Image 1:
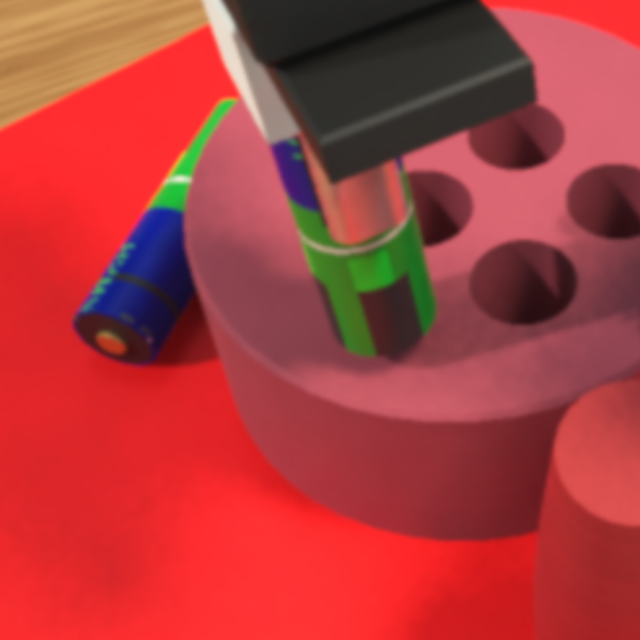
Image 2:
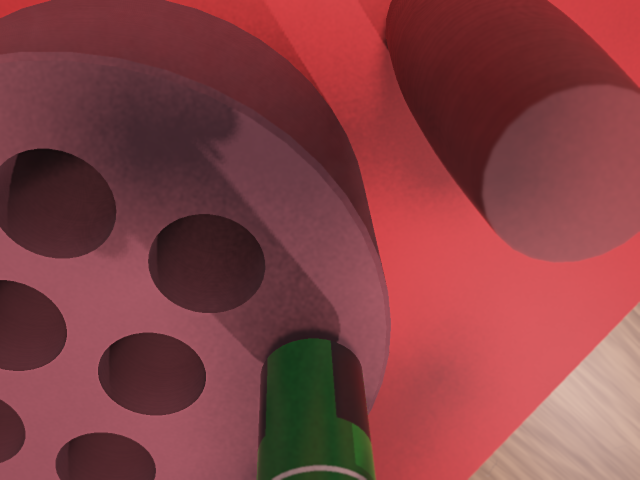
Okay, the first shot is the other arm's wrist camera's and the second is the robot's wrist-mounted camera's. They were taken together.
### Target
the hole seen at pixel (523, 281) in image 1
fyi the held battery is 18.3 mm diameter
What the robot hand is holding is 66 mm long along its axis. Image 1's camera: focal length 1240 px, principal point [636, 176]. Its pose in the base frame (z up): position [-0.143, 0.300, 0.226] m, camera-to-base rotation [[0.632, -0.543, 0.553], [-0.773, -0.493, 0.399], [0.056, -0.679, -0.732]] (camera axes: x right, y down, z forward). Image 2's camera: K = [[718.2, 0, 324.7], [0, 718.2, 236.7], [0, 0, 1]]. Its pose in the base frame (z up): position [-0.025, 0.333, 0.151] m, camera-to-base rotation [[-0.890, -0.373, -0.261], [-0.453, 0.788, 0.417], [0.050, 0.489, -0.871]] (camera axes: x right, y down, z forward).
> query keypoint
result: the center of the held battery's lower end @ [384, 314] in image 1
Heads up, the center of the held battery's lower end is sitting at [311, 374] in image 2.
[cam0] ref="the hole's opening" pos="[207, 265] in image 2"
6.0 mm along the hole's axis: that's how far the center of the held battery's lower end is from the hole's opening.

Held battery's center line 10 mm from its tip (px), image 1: [373, 277]
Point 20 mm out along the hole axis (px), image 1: [522, 209]
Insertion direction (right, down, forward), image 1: [-0.06, 0.68, 0.73]
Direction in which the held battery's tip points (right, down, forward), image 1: [0.03, 0.70, 0.72]
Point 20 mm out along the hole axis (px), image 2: [194, 336]
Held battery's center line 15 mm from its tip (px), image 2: [314, 441]
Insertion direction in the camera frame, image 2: [-0.05, -0.49, 0.87]
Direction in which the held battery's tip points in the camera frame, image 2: [-0.05, -0.57, 0.82]
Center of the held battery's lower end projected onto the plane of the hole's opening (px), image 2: [310, 353]
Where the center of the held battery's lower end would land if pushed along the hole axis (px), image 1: [387, 335]
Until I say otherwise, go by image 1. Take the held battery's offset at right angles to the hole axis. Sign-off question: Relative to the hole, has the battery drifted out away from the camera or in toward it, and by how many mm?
In toward the camera, 9.0 mm
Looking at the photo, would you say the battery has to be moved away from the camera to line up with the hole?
Yes
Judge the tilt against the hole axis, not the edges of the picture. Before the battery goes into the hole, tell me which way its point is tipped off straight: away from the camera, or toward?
Toward
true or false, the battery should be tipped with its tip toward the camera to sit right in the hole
false
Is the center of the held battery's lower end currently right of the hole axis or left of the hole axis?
Left
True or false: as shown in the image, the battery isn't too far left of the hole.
False
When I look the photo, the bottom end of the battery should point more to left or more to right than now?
left
